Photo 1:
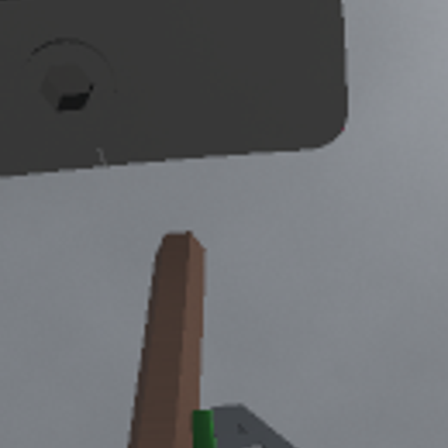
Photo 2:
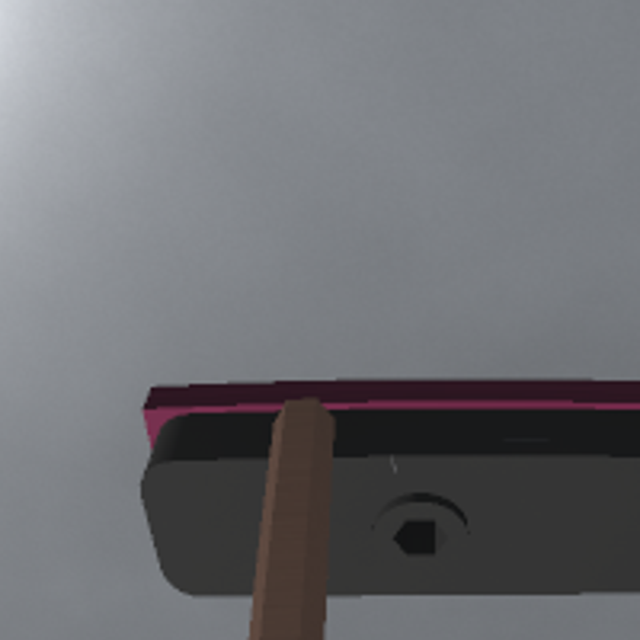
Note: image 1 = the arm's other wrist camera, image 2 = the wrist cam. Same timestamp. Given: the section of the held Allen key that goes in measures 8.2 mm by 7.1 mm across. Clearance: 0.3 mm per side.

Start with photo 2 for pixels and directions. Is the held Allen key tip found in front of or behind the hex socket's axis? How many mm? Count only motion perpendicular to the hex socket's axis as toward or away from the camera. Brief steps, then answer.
Photo 2: leading end at [304, 418], hex socket at [420, 538]
Photo 1: leading end at [180, 251], hex socket at [66, 87]
Let g be the gap along the axis, d the offset away from photo 2's camera, and s the offset to the right in photo 2
s ≈ -18.3 mm
In photo 2 it looks -16.0 mm out along the axis: 0.68 g + 0.73 d + 0.07 s = -16.0
In photo 1 it looks 19.3 mm out along the axis: 0.27 g - 0.91 d + 0.31 s = 19.3
Solving: g = 5.9 mm, d = -25.7 mm
Answer: 25.7 mm in front

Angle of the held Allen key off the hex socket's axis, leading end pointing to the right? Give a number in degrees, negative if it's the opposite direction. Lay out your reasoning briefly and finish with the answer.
Leading end at [304, 418]
30 mm back along its center line: [291, 574]
If it were straight, that would be at [278, 574]
The difference has a component of 12.7 px to the right
At about 8.83 px/mm, that's 12.7 / 8.83 = 1.4 mm
Its tail end leans asin(1.4 / 30) = 3° that way, so its leading end points to the left
Answer: -3

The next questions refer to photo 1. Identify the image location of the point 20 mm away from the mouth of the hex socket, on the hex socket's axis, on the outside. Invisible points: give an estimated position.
[54, 124]

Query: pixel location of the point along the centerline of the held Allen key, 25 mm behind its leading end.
[174, 324]

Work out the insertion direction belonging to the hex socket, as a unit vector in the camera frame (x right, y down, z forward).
[0.08, -0.57, 0.82]

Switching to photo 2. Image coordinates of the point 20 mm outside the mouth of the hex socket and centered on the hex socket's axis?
[419, 632]

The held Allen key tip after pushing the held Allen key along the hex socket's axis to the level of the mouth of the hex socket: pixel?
[309, 394]

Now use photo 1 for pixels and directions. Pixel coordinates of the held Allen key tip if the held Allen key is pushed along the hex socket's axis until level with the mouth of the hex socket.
[180, 237]
